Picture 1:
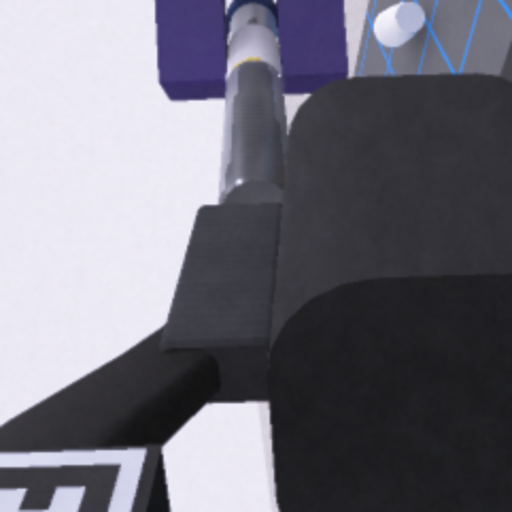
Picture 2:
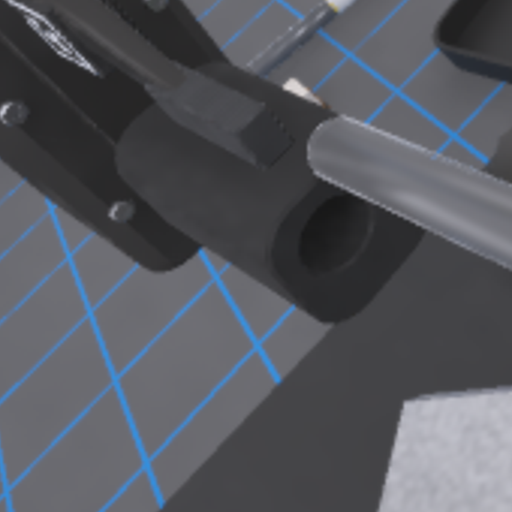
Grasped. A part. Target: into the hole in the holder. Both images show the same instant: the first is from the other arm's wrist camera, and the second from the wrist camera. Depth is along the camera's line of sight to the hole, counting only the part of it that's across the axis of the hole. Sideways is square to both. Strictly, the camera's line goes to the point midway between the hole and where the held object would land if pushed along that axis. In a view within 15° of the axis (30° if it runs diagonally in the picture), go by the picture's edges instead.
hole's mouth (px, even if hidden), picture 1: (388,164)
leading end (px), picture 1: (257,212)
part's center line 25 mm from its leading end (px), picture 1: (255,140)
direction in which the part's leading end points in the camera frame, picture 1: [0.09, 0.42, -0.90]
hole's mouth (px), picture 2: (338,234)
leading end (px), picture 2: (332,146)
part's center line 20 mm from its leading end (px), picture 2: (414,182)
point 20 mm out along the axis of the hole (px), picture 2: (418,279)
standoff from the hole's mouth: 0.0025 m
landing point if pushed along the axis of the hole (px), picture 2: (323,141)
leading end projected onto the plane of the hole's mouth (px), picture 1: (255,221)

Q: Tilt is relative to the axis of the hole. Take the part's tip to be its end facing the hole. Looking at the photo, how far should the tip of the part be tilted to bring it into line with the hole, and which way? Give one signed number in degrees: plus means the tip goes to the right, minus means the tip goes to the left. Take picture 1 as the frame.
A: -4.3°

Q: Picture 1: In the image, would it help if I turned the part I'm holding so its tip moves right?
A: No

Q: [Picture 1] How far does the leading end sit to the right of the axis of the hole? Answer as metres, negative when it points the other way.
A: -0.0170

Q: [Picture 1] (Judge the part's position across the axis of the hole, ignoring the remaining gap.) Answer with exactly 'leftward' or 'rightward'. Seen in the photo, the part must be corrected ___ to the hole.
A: rightward

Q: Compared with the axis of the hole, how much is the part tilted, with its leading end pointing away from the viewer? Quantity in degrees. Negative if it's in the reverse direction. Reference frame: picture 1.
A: -0.1

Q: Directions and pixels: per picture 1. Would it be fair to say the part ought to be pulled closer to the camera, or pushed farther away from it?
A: pulled

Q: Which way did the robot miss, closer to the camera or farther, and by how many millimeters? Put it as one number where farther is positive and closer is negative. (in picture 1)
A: +8.1 mm

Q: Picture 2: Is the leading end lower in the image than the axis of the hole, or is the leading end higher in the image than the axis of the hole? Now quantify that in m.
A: 0.0121 m higher

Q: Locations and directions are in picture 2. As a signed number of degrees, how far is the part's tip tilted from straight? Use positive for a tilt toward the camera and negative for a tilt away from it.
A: -4.1°

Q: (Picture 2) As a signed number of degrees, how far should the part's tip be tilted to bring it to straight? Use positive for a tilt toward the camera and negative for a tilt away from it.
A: +4.1°
